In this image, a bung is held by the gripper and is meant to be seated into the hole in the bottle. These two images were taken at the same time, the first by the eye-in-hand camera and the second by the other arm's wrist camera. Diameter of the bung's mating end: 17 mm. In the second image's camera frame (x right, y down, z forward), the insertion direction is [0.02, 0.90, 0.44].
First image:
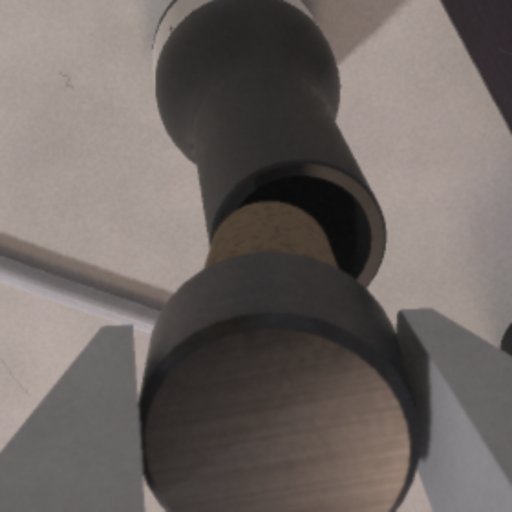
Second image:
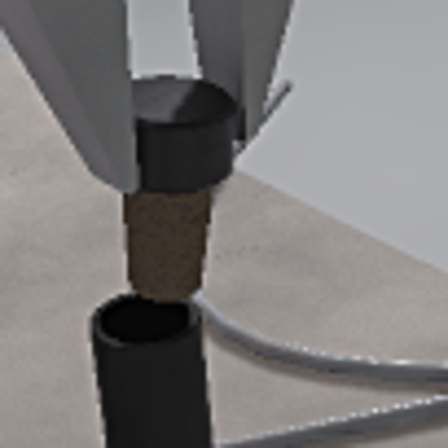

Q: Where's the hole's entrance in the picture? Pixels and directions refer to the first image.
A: [298, 243]

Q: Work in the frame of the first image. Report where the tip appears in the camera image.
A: [269, 257]

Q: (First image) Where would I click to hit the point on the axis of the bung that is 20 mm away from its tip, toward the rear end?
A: [272, 342]

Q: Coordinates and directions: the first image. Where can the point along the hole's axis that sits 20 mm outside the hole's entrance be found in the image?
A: [326, 328]

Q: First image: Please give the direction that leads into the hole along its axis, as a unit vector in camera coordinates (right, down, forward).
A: [0.00, -0.30, 0.95]

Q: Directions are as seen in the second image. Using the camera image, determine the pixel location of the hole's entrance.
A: [144, 318]

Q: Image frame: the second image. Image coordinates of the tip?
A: [164, 282]

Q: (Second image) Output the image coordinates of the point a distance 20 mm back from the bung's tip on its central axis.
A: [168, 187]

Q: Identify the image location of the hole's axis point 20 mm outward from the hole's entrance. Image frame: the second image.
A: [134, 227]

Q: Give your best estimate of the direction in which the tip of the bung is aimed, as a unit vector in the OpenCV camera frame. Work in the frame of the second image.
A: [-0.09, 0.91, 0.40]

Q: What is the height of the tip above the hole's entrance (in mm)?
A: 6.9 mm

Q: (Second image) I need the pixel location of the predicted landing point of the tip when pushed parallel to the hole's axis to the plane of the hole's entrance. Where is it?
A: [168, 313]

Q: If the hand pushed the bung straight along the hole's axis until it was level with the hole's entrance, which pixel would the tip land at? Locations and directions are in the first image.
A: [262, 231]

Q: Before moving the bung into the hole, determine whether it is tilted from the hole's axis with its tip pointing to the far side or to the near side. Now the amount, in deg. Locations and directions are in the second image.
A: Near side, 1 degree

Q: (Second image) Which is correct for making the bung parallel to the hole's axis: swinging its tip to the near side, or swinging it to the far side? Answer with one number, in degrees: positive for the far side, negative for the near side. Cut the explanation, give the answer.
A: 1

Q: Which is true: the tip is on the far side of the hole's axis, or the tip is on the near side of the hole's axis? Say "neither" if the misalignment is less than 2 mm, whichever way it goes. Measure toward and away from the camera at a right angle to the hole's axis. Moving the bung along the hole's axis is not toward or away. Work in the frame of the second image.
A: neither

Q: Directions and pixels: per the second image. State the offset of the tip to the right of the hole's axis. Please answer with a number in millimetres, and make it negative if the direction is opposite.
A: 4.6

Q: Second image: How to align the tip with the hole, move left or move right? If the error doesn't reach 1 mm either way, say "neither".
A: Left

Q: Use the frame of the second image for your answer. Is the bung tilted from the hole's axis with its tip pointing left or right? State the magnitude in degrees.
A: Left, 7 degrees

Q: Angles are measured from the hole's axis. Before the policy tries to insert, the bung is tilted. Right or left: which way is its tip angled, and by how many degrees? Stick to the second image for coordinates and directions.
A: Left, 7 degrees
